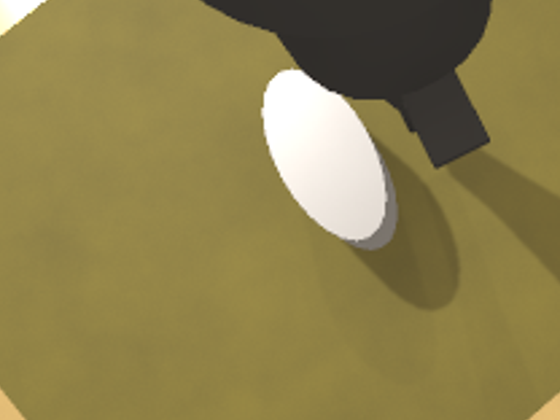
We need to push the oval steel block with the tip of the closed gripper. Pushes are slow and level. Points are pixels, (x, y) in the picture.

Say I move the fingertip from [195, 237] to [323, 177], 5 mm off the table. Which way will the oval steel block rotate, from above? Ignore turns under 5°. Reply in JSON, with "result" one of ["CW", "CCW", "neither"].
{"result": "neither"}
